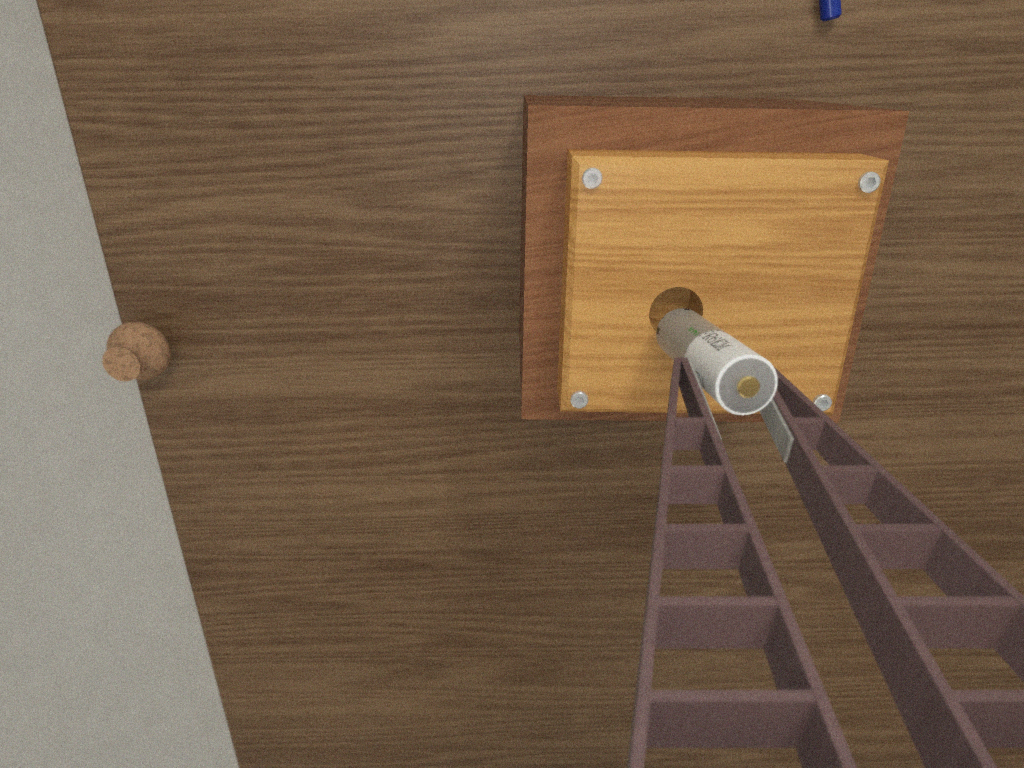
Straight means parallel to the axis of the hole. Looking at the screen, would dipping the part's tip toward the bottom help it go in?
No
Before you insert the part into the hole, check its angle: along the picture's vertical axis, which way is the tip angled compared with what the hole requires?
Down
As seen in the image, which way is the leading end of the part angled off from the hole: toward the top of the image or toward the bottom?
bottom
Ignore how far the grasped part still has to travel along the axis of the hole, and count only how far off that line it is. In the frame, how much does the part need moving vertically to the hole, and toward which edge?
3 mm, toward the top edge
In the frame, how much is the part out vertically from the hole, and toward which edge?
3 mm, toward the bottom edge
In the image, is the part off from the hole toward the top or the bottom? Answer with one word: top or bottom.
bottom
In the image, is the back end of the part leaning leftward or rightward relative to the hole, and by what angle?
Rightward, 4°
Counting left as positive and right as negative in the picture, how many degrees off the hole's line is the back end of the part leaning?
-4°
